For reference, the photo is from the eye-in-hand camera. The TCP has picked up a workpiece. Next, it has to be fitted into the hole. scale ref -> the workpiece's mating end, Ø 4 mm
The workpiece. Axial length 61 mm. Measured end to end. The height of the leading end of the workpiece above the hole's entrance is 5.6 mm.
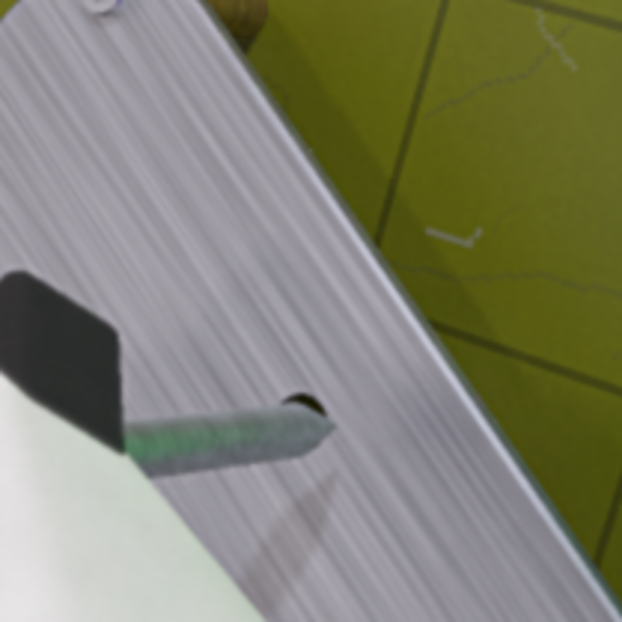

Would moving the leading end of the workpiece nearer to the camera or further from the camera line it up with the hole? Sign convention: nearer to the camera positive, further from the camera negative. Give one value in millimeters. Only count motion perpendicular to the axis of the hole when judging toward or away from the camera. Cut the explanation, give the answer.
-5.8
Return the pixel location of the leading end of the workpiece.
(333, 425)
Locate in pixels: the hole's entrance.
(301, 422)
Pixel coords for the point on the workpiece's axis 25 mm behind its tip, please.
(154, 447)
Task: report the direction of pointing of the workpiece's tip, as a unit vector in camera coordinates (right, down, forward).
[0.56, -0.13, 0.82]
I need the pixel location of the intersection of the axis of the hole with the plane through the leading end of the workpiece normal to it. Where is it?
(265, 427)
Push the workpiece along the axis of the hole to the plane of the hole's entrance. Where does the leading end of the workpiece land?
(368, 421)
